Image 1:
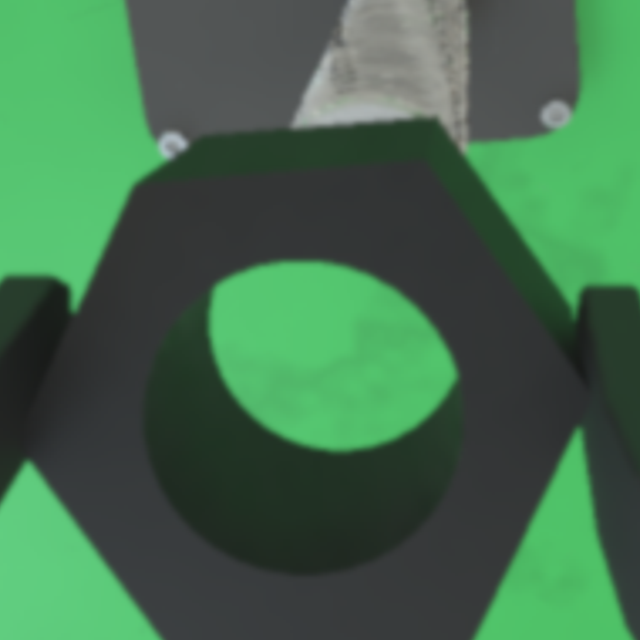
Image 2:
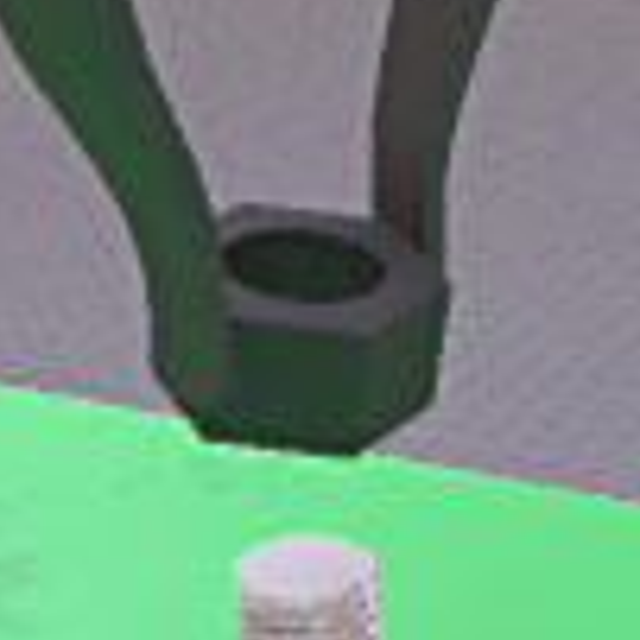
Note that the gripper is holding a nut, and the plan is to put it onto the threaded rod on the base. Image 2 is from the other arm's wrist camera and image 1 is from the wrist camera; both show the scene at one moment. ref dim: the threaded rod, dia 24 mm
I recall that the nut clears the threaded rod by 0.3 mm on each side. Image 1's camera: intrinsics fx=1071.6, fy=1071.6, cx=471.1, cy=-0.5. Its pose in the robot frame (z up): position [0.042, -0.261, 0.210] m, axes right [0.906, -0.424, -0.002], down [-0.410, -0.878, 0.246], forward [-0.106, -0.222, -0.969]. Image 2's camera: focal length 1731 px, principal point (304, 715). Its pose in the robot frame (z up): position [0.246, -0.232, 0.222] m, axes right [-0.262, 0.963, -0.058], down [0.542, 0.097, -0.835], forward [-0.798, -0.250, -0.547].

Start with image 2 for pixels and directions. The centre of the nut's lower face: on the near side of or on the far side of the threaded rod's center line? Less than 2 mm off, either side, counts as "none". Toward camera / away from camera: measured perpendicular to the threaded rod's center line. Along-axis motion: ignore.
none

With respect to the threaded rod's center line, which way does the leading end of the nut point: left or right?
left

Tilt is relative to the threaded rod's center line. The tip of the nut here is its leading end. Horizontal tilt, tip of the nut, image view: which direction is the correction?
Right

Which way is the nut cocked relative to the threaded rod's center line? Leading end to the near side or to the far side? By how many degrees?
far side, 7 degrees

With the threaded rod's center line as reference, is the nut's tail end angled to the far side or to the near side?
near side

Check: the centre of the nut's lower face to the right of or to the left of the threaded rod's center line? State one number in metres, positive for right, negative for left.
0.0000
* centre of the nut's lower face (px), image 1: (338, 323)
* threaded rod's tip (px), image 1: (369, 188)
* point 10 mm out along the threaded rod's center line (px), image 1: (361, 224)
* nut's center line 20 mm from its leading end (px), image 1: (304, 417)
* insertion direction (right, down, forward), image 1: [0.00, -0.25, 0.97]
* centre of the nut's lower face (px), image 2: (290, 388)
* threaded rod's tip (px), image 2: (302, 565)
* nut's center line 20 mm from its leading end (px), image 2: (302, 267)
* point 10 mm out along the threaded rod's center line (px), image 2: (298, 510)
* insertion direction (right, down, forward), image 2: [0.06, 0.83, 0.55]
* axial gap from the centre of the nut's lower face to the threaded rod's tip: 0.0309 m
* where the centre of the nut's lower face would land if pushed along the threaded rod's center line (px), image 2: (302, 565)
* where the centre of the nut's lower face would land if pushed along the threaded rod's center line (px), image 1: (369, 188)
